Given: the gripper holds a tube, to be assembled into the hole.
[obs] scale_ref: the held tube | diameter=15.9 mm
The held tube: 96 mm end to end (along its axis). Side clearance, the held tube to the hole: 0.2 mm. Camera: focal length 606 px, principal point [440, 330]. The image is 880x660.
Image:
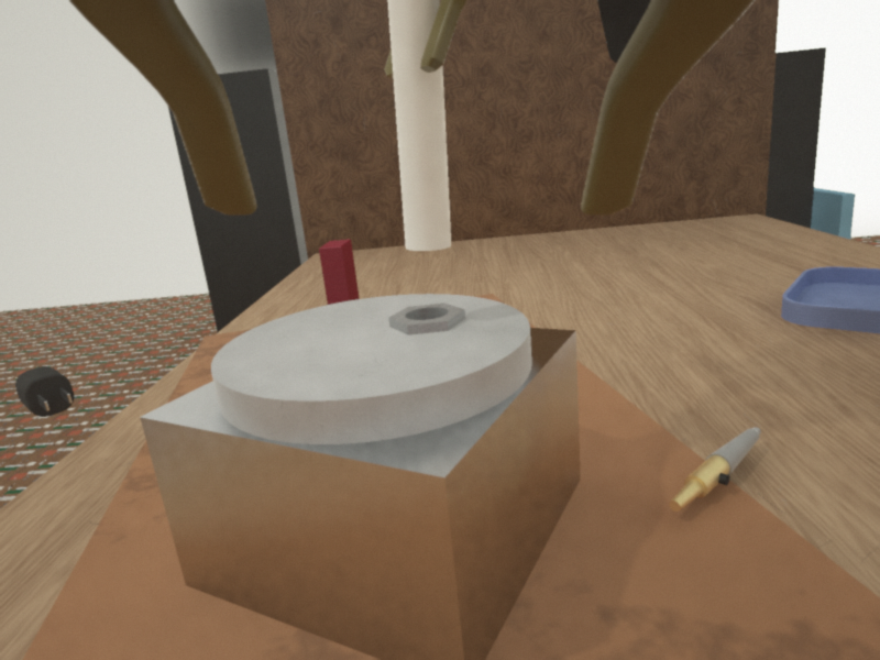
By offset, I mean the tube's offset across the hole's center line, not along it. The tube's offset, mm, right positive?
3.2 mm

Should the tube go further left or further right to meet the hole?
left

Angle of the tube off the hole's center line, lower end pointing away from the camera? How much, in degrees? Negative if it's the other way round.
0

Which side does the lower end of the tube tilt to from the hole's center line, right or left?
left

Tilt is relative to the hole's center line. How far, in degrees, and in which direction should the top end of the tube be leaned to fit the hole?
2° to the left

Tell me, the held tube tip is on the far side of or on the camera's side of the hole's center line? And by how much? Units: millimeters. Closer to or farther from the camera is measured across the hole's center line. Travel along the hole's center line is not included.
camera's side, 5.0 mm

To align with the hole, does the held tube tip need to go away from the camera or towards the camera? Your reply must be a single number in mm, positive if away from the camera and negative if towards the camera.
5.0

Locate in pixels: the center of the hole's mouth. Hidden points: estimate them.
[426, 313]

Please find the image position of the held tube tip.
[428, 246]

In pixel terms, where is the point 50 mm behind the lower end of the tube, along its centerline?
[419, 92]

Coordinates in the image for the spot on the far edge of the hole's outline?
[426, 307]

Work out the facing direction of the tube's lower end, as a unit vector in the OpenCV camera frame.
[0.05, 0.95, 0.31]

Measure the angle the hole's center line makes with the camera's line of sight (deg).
74°

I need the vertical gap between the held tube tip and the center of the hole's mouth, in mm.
25.4 mm

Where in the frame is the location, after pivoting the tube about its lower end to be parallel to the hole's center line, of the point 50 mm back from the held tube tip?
[412, 93]

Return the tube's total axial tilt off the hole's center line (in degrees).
2°
